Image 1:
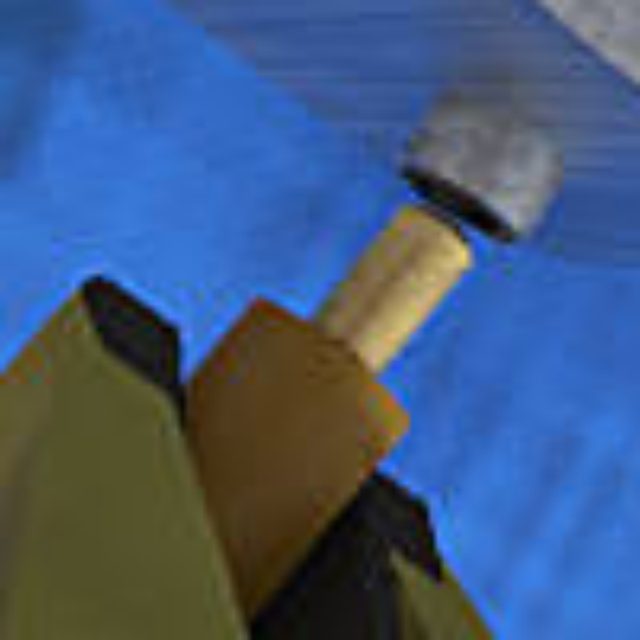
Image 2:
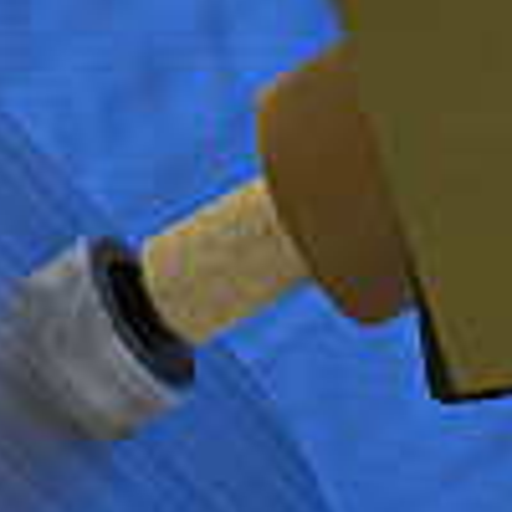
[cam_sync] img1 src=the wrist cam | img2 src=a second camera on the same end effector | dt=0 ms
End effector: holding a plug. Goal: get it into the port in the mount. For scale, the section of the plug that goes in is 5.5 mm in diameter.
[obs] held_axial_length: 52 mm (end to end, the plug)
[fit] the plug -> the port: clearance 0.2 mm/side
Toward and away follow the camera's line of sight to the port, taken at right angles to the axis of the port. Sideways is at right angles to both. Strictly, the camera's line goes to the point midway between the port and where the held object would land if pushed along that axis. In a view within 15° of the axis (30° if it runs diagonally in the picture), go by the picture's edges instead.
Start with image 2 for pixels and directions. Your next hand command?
Swing the plug's back end 4° toward the top of the picture and 6° to the far side, pivoting on its tip. Then guide it straight in.
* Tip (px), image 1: (445, 224)
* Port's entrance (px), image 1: (458, 205)
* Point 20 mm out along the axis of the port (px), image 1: (280, 483)
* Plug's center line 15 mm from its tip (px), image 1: (288, 414)
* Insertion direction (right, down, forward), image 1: [0.54, -0.83, 0.11]
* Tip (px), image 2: (164, 298)
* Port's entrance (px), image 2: (144, 313)
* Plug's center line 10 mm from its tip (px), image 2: (312, 215)
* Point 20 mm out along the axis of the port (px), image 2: (448, 106)
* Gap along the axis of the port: 1.5 mm
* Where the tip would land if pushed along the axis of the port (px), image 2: (142, 312)
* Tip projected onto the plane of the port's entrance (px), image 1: (458, 204)

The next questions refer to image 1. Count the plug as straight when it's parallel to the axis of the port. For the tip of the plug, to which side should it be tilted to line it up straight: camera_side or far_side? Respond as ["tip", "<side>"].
["tip", "camera_side"]
